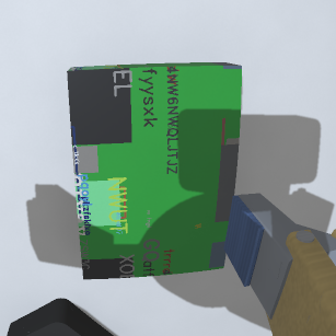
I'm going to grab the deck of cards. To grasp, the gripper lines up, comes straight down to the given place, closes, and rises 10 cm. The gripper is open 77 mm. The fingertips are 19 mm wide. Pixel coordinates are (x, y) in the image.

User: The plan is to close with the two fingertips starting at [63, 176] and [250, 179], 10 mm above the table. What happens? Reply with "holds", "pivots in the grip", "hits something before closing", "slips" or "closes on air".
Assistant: holds
